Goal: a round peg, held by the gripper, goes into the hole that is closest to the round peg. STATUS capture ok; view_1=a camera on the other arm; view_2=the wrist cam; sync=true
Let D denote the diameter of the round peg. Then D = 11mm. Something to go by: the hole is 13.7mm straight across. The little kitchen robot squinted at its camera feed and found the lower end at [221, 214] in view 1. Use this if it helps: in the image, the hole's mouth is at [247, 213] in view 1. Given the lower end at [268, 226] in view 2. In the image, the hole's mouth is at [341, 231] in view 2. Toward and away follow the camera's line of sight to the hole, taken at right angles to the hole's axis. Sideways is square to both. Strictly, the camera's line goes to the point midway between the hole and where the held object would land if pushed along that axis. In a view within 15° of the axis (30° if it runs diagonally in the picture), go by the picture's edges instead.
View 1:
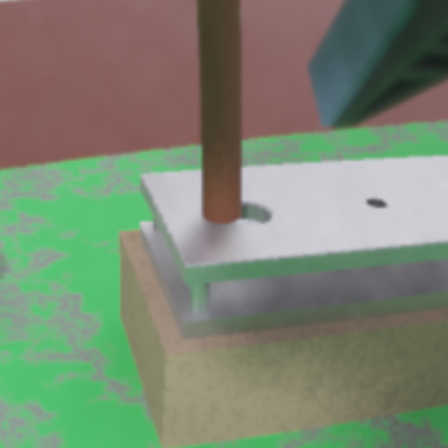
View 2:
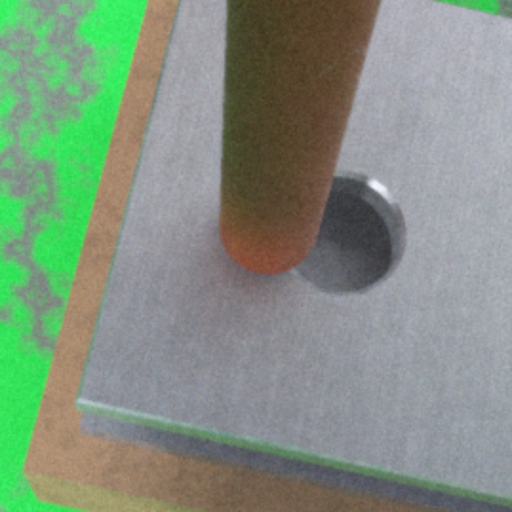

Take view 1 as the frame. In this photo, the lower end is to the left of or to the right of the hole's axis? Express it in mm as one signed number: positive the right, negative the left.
-7

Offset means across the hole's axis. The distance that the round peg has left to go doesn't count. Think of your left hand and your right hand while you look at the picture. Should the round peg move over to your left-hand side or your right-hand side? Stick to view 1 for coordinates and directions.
It should move over to the right-hand side.

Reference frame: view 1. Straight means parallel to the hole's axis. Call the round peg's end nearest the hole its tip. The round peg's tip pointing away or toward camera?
away

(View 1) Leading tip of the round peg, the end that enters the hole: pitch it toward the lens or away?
Toward the lens

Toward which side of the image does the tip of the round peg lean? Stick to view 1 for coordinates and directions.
Right

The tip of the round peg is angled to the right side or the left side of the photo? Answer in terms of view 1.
It is angled to the right side.

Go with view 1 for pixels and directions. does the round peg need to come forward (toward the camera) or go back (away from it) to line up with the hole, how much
back, 4 mm

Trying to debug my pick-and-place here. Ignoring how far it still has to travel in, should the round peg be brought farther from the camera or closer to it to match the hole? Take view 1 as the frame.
Farther
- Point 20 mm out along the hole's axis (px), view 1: [252, 145]
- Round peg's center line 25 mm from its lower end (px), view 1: [221, 129]
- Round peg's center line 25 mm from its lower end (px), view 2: [280, 146]
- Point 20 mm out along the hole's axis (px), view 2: [372, 170]
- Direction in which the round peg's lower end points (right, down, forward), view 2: [-0.05, 0.31, 0.95]
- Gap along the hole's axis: 1 mm
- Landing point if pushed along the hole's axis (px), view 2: [267, 229]
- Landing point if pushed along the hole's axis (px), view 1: [221, 218]
